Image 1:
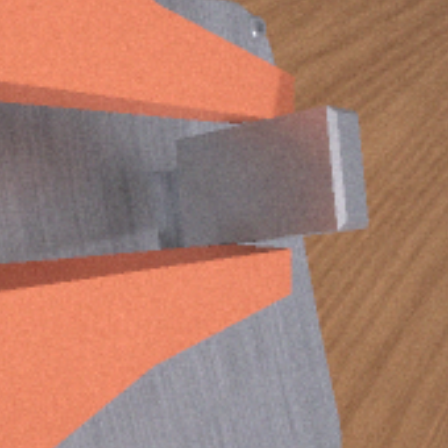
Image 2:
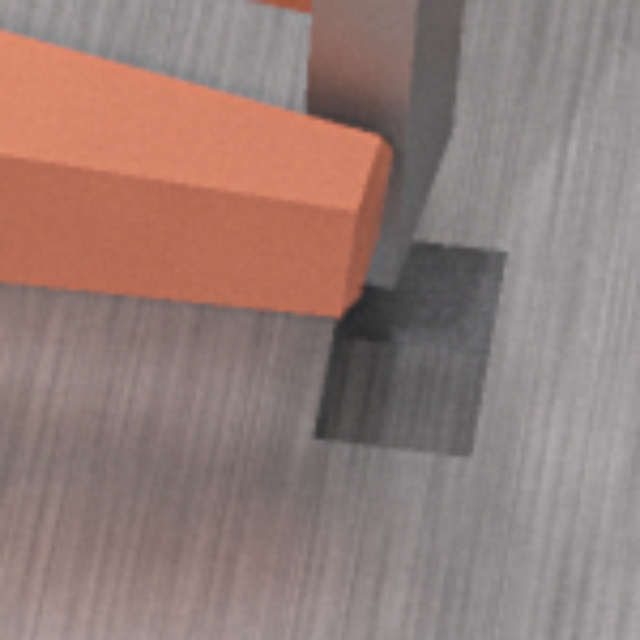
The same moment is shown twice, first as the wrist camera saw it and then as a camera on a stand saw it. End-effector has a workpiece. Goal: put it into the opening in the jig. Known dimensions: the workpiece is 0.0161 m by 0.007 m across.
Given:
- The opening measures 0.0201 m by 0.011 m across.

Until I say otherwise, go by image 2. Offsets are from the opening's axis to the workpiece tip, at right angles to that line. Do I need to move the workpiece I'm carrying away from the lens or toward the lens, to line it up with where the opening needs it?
I need to move it toward the lens.
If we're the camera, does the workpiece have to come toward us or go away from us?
toward us
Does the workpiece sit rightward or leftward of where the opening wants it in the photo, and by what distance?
Leftward, 3.4 mm
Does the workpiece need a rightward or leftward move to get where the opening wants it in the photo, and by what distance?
Rightward, 3.4 mm
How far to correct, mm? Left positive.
-3.4 mm
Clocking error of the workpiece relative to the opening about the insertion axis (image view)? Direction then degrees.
CW 7 deg
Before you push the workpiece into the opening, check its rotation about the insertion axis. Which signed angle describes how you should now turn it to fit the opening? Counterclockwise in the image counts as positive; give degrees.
+7°
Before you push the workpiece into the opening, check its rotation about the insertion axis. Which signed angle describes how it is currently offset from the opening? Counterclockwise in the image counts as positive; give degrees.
-7°
